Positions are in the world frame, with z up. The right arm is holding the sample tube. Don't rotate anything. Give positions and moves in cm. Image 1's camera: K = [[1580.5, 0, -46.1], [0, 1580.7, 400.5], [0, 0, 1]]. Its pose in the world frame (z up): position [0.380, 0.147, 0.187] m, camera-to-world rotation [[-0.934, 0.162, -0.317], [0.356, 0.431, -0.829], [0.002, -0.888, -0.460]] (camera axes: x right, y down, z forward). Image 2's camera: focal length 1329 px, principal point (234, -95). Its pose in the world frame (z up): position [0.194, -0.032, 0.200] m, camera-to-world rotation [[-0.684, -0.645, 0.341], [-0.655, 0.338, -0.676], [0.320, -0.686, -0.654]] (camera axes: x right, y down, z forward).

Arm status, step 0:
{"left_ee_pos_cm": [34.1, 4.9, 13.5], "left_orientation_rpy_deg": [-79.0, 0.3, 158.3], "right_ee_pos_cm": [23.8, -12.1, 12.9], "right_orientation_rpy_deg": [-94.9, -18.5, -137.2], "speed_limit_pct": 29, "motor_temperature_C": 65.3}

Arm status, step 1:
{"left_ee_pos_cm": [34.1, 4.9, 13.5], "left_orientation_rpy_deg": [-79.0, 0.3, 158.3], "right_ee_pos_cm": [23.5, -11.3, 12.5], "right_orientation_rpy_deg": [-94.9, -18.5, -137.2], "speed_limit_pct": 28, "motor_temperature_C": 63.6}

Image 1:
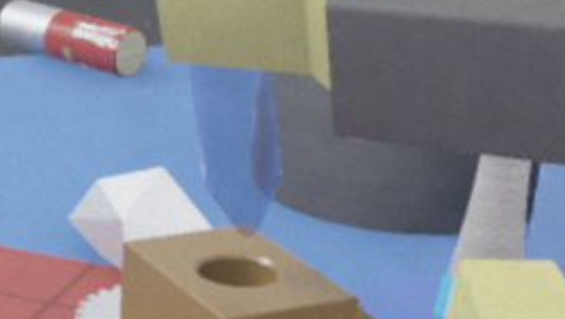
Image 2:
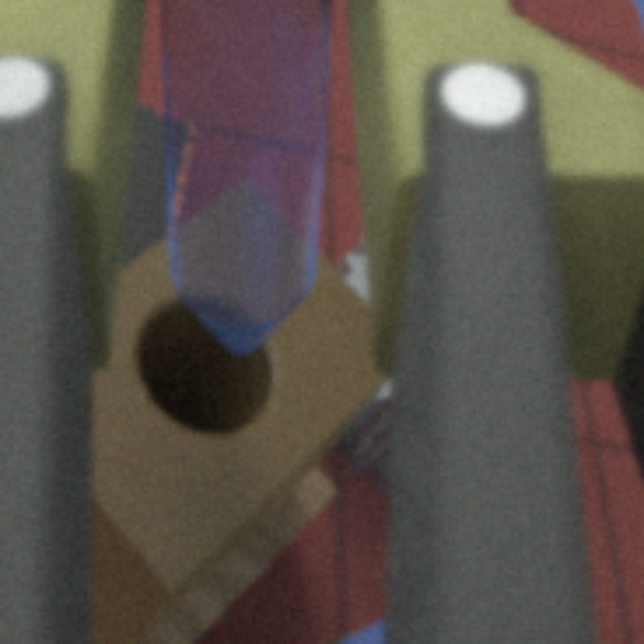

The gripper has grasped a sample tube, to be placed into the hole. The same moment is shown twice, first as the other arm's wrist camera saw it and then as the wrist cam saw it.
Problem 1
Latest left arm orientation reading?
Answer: [-79.0, 0.3, 158.3]
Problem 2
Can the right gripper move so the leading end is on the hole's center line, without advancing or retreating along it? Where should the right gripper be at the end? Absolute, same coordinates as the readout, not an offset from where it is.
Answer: [23.7, -11.3, 12.5]
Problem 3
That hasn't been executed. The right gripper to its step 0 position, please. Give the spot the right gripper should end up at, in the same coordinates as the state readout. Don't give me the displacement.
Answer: [23.8, -12.1, 12.9]
